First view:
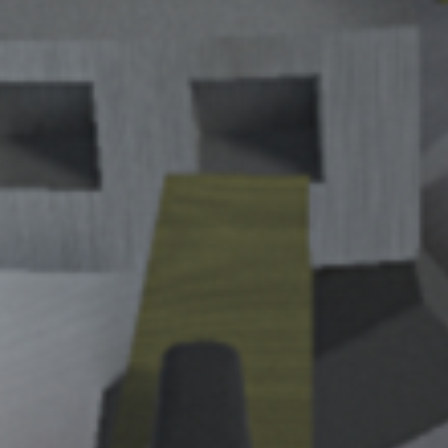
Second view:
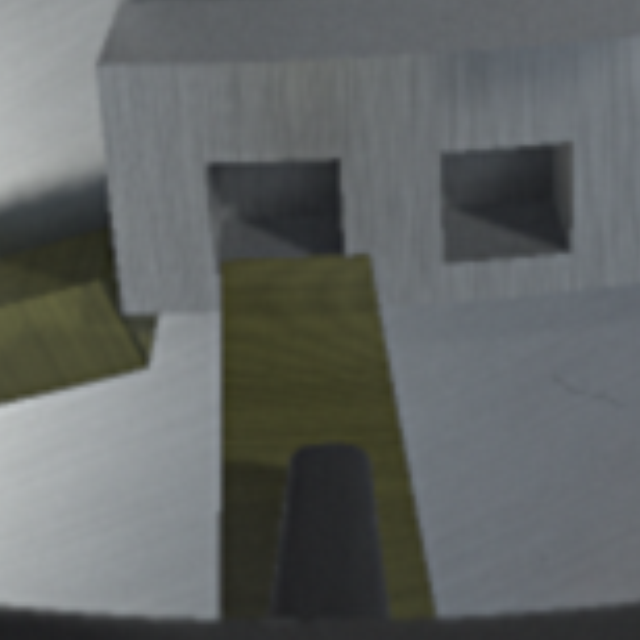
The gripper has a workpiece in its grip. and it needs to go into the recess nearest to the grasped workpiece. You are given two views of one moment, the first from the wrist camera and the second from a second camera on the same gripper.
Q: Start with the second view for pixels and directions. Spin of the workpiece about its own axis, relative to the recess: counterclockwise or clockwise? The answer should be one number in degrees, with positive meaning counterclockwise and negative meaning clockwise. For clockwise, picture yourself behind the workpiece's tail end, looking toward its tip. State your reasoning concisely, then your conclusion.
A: Across its tip, its midline runs from (231, 313) to (363, 309)
Matched to the recess, that would run from (231, 315) to (363, 307)
So it's rolled about 2° clockwise
Final answer: -2
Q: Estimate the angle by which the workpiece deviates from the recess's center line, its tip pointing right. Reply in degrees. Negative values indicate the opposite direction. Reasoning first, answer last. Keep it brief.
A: Tip at (297, 312)
20 mm back along its center line: (307, 432)
If it were straight, that would be at (295, 430)
The difference has a component of 11.9 px right
At about 11.61 px/mm, that's 11.9 / 11.61 = 1.0 mm
Its tail end leans asin(1.0 / 20) = 3° that way, so its tip points left
Final answer: -3
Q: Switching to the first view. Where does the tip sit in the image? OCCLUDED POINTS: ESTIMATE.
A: (237, 229)
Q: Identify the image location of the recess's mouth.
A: (258, 133)
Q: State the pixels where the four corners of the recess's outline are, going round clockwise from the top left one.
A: (189, 79), (322, 73), (324, 182), (196, 188)
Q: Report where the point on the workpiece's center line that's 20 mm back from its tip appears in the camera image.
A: (228, 340)
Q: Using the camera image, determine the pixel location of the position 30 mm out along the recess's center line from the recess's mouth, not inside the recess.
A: (265, 277)
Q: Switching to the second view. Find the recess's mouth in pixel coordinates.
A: (276, 218)
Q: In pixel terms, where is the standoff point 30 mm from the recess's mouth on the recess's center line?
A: (269, 367)
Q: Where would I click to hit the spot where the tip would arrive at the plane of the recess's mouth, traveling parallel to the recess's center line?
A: (298, 216)
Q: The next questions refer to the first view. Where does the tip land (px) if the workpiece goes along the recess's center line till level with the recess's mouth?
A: (236, 135)
